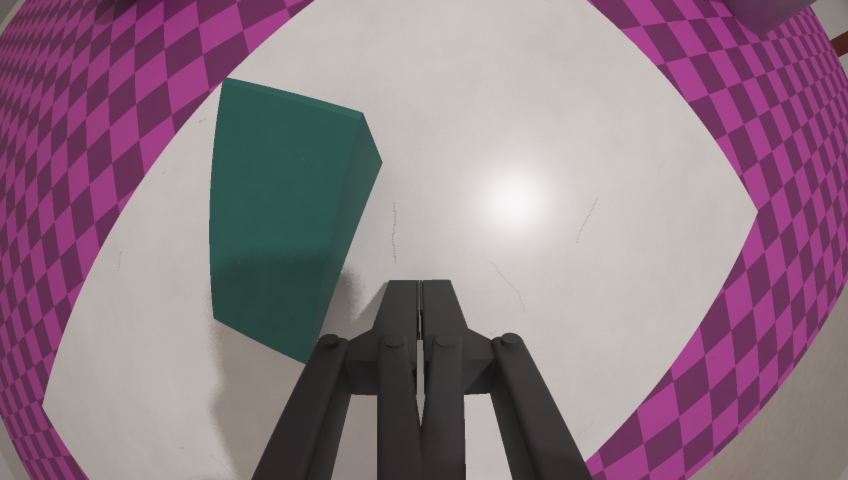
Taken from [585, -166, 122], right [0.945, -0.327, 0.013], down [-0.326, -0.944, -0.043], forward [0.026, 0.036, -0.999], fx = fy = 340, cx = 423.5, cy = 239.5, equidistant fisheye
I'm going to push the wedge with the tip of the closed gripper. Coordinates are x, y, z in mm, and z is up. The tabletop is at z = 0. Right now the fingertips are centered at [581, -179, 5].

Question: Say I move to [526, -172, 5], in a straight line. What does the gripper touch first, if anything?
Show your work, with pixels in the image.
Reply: Path of the gripper's tip: [419, 294] to [273, 321]
Height above the table: 5 mm to 5 mm
After 22 mm, a finger hits the wedge at [328, 293].
Answer: The wedge

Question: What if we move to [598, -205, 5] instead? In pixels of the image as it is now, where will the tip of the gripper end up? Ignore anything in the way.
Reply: [490, 344]

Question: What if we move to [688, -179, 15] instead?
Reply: [673, 198]
